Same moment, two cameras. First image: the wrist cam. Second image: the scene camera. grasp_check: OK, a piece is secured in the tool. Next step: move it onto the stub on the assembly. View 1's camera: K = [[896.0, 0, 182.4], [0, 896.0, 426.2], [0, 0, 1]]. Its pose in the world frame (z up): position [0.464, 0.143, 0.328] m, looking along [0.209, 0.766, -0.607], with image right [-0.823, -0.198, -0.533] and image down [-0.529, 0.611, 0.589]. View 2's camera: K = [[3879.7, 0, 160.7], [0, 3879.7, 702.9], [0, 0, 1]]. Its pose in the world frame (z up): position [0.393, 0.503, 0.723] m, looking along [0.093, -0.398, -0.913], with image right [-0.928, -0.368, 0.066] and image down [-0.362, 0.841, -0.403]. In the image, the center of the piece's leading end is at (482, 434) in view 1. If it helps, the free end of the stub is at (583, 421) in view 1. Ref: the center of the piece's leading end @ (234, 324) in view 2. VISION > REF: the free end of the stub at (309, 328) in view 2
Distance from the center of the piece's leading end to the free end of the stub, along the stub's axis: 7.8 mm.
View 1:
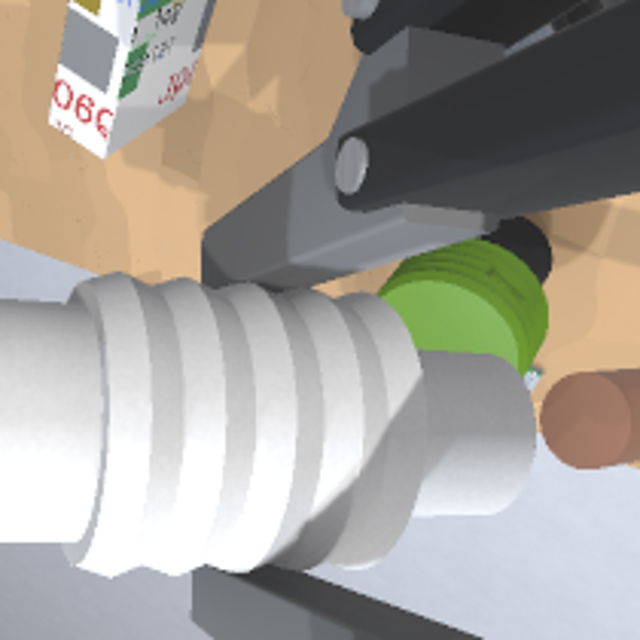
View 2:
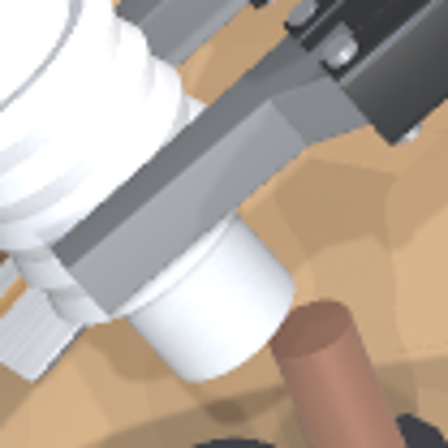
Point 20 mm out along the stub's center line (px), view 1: (487, 433)
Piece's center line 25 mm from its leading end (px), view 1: (317, 429)
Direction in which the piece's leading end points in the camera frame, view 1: [0.95, 0.03, 0.32]
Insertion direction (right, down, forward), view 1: [0.83, -0.08, 0.56]
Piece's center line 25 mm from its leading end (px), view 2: (129, 209)
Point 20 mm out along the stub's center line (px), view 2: (263, 221)
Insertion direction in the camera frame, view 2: [0.35, 0.71, 0.62]
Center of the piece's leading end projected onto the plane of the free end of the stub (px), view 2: (251, 364)
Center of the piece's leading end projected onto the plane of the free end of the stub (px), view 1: (517, 430)
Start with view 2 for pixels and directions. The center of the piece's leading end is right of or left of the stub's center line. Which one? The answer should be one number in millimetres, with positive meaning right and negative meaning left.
-9.8
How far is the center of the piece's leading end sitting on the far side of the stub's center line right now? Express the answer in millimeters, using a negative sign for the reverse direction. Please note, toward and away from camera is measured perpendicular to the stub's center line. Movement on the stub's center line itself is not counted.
-2.7
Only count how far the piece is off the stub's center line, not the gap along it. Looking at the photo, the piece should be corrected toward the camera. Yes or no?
No
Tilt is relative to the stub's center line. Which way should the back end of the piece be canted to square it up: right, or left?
It should be canted right.
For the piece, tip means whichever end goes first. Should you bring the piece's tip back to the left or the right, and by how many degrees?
The left, 16°
